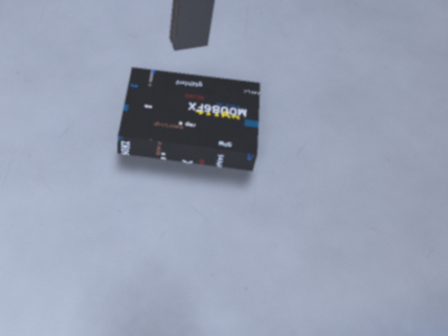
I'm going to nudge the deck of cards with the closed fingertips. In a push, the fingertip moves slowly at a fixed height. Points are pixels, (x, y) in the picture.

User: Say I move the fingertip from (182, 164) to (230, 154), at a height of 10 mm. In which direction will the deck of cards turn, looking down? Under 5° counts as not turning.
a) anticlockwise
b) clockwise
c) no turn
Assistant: a
